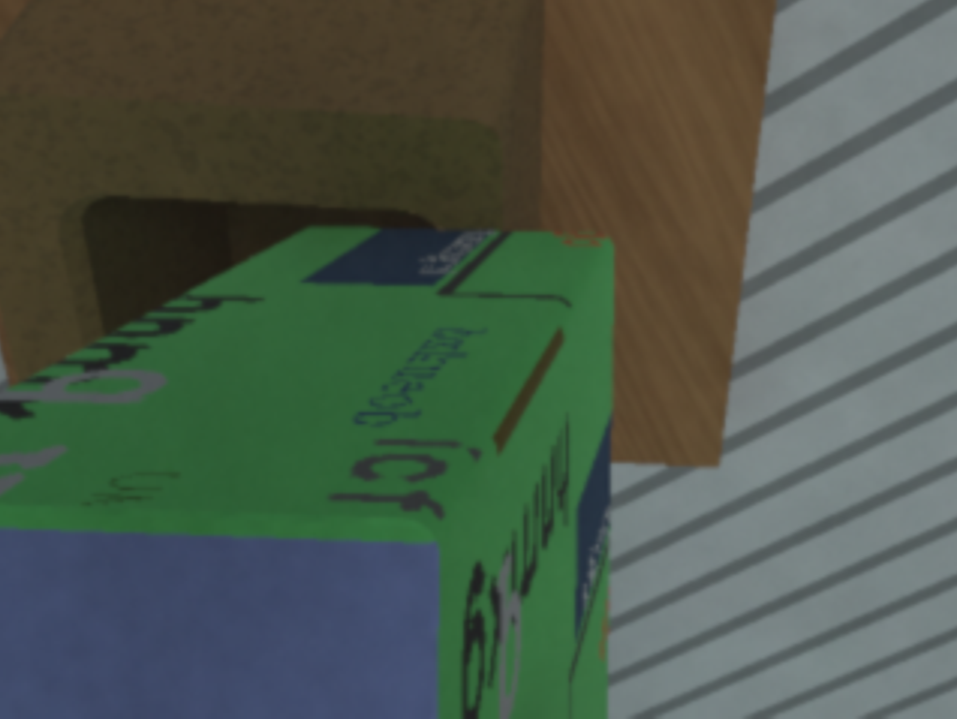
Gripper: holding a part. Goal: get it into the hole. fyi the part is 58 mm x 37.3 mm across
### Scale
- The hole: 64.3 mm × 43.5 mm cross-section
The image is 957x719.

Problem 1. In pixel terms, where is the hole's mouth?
[277, 402]

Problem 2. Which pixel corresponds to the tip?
[452, 478]

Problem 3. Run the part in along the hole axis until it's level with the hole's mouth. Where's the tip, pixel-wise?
[472, 361]

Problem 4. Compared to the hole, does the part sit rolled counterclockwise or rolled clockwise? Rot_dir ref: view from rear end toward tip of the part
counterclockwise

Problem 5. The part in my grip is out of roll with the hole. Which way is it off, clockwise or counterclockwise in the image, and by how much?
Counterclockwise, by 4°.

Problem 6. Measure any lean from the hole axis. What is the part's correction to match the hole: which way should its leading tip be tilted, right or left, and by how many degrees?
Left, 11 degrees

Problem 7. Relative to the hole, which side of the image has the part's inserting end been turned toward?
Right

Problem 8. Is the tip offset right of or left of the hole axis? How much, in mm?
right, 22.8 mm

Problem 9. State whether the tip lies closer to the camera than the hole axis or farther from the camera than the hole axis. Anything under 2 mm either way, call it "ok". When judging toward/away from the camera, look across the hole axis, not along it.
closer

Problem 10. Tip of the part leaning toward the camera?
No

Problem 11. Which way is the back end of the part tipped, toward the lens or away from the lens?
Toward the lens

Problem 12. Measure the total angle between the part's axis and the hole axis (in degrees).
32 degrees
